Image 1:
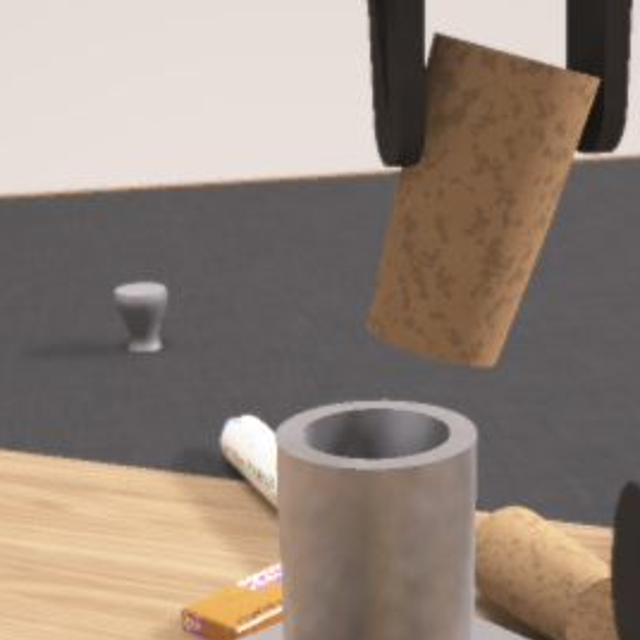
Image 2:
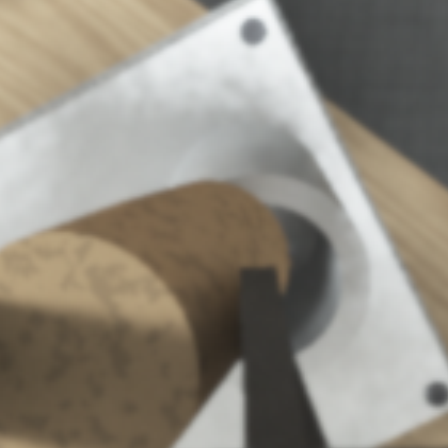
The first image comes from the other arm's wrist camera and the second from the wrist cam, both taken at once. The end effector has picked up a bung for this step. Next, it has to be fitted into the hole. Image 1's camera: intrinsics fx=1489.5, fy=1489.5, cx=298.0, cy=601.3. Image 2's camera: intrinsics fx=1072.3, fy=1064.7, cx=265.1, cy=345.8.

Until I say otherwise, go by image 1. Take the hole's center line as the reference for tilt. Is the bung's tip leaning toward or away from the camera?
It's leaning toward the camera.
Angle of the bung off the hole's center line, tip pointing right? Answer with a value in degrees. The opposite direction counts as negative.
-16
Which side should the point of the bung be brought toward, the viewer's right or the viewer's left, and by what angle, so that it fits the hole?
The viewer's right, 16°
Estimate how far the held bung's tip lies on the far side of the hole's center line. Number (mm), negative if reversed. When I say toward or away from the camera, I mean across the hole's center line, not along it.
-6
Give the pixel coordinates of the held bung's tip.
(431, 343)
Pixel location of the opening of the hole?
(375, 432)
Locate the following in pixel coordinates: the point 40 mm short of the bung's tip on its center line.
(510, 79)
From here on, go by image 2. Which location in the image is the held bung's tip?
(211, 258)
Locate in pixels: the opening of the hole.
(260, 285)
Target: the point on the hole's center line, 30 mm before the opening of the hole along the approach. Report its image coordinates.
(268, 348)
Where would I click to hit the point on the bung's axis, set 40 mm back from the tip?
(86, 351)
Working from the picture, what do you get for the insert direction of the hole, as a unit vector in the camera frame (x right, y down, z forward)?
[-0.04, -0.31, 0.95]
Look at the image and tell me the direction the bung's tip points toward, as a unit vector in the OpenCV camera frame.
[0.26, -0.30, 0.92]
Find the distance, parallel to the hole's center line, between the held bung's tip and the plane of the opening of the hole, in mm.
16 mm
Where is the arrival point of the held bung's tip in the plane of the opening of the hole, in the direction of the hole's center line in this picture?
(213, 232)
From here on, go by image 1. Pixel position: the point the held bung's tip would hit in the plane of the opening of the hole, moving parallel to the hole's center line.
(430, 444)
